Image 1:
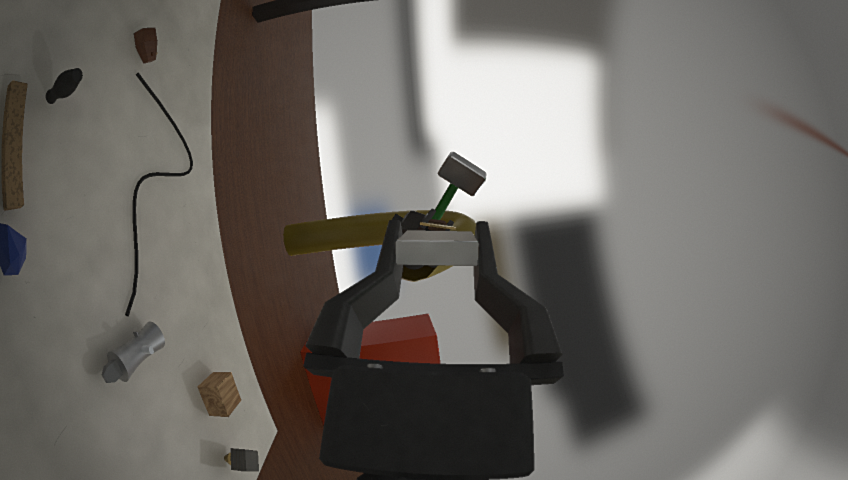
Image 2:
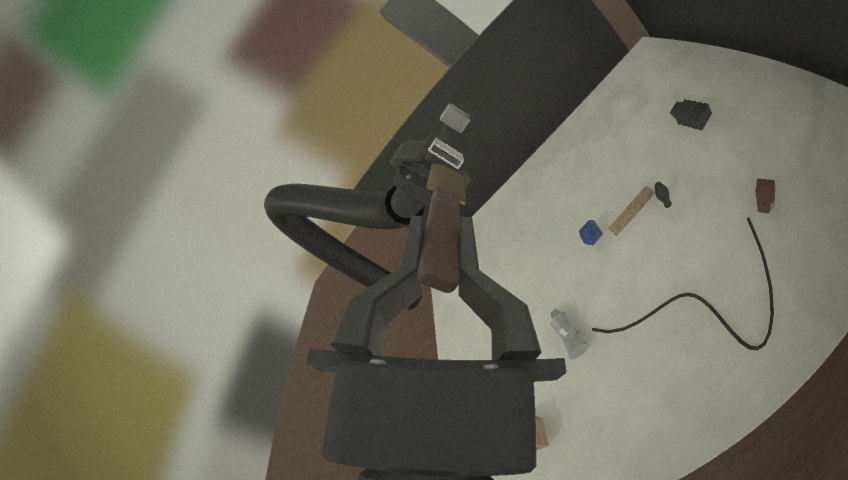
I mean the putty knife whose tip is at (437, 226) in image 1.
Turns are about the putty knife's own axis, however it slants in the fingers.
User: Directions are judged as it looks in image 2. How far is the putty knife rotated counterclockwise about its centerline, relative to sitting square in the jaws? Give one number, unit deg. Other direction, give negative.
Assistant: -25
